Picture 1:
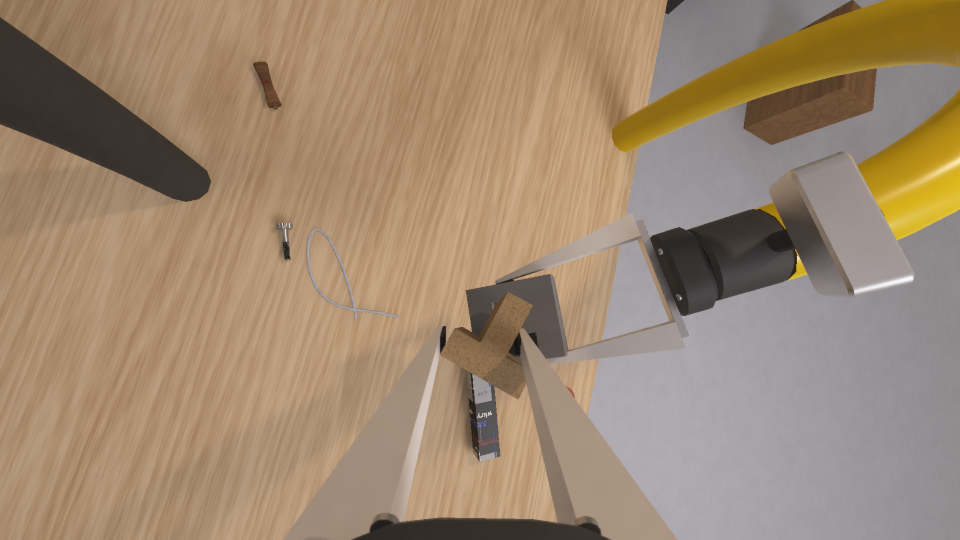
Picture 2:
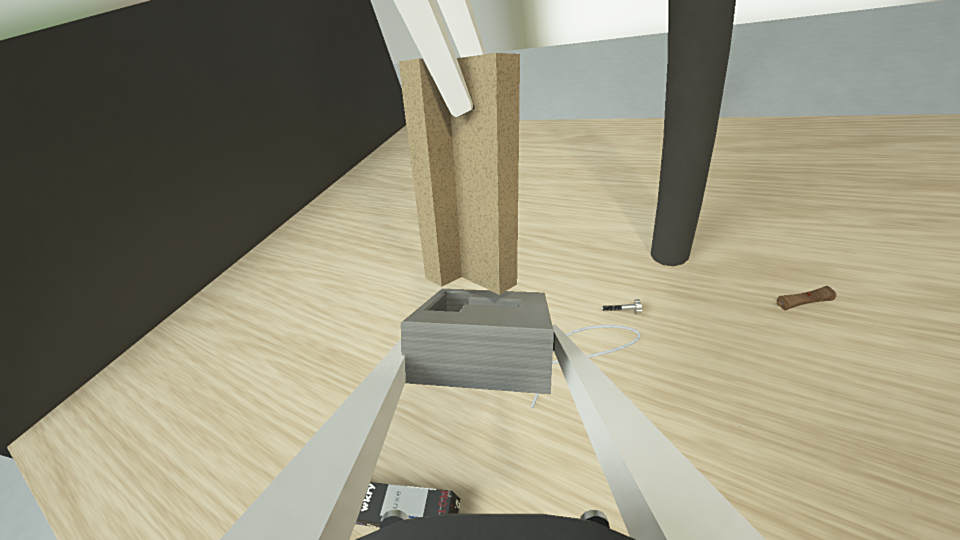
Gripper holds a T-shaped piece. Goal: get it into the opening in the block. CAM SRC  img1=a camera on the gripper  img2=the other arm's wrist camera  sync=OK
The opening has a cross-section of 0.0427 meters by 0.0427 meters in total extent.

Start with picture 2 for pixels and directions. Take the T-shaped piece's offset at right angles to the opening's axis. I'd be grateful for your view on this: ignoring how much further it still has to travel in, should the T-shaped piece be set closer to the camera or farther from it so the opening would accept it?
closer
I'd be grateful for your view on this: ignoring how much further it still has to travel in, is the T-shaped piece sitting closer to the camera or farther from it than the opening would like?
farther
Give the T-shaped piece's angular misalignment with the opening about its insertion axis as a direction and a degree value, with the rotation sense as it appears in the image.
clockwise 37.9 deg
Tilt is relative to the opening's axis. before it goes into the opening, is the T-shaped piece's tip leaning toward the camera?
no
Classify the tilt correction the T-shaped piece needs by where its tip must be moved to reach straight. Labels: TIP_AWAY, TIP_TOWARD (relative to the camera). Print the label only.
TIP_TOWARD
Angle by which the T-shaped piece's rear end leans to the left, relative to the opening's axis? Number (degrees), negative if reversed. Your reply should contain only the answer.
2.8
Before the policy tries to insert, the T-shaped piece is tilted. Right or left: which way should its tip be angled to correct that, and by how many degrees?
Left, 2.8 degrees
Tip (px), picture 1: (490, 332)
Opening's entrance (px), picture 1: (506, 328)
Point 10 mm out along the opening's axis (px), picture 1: (503, 329)
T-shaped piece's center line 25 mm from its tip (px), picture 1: (492, 333)
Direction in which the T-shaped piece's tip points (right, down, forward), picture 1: [-0.01, 0.15, 0.99]
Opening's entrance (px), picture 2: (477, 301)
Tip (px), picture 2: (479, 276)
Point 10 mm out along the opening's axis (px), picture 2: (478, 281)
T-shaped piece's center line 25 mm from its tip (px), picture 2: (477, 233)
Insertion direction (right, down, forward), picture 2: [-0.01, 0.99, 0.15]
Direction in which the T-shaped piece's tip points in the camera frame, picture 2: [0.04, 0.89, 0.46]
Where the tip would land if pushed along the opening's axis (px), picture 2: (479, 296)
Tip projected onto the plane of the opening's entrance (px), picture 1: (494, 331)
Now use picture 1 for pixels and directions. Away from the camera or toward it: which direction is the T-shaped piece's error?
Away from the camera.
